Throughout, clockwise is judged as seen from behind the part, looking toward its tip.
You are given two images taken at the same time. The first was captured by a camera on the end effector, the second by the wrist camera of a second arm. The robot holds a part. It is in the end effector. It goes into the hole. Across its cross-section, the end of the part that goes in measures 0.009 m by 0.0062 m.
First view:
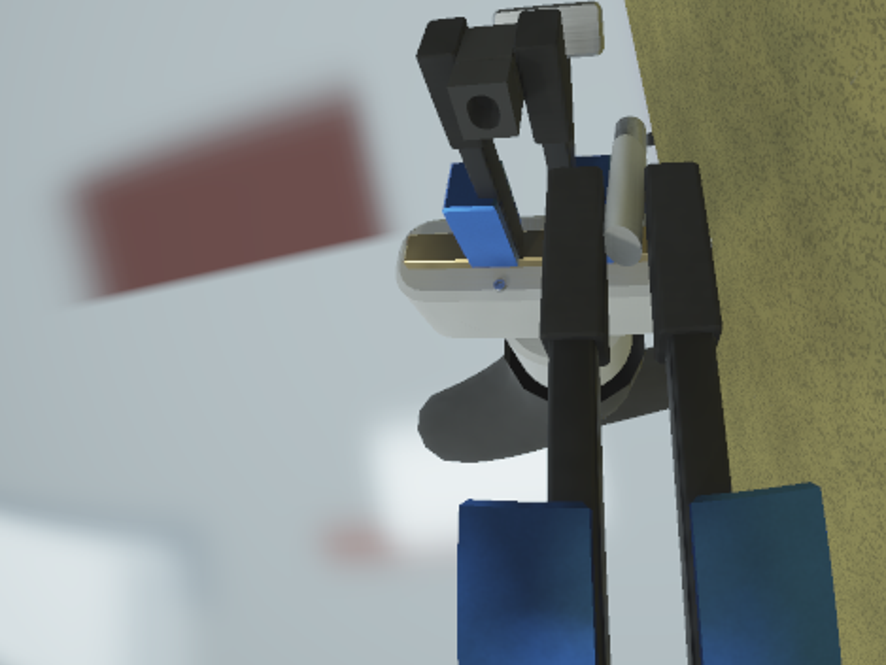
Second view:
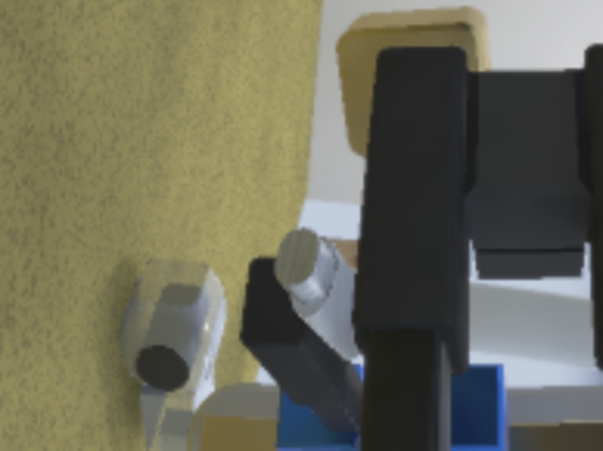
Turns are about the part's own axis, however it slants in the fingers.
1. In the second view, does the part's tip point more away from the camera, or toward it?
Toward
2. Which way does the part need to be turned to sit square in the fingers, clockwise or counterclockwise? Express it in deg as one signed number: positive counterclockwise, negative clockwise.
-8
